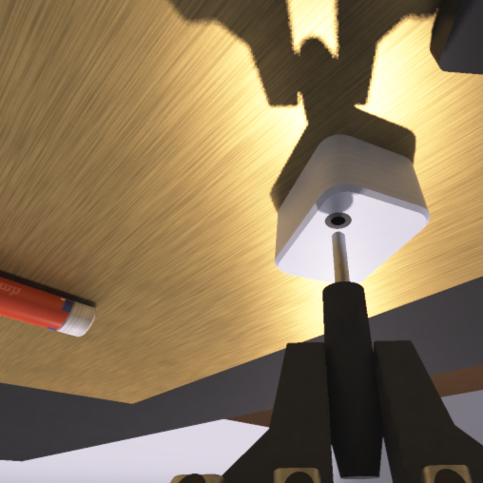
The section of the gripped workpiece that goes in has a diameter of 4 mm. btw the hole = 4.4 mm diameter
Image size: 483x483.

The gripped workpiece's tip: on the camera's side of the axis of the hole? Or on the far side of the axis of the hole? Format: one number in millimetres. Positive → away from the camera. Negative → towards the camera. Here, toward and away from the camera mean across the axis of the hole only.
2.6
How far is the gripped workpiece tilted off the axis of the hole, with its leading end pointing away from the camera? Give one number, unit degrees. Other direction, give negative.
0
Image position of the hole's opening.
(338, 220)
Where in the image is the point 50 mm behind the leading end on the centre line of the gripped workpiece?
(357, 449)
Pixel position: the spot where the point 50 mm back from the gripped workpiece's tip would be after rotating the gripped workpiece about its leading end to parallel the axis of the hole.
(357, 449)
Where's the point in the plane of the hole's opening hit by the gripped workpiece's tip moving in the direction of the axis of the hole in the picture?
(337, 226)
